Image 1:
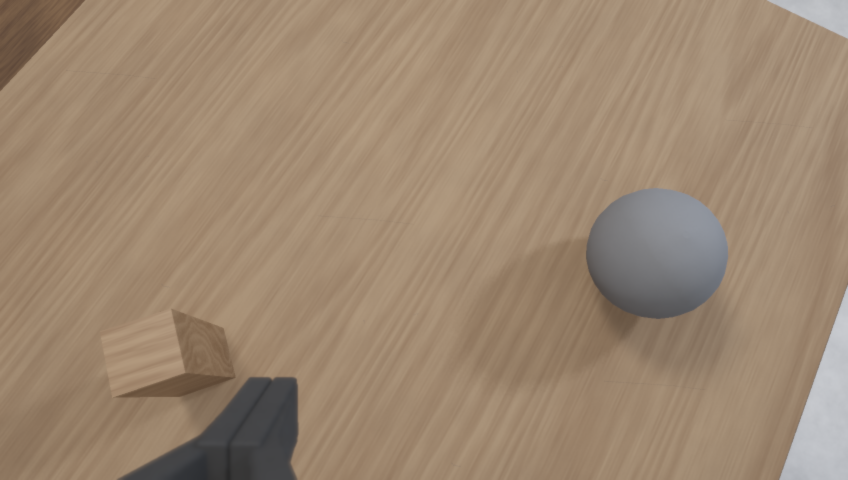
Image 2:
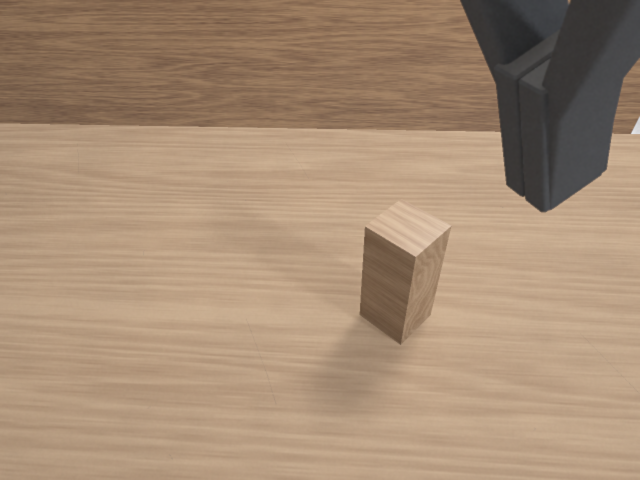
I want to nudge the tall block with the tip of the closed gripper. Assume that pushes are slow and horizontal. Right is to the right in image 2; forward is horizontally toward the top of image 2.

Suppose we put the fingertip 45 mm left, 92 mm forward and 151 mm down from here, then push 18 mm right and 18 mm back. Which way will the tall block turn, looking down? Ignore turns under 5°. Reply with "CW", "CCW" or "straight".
CCW
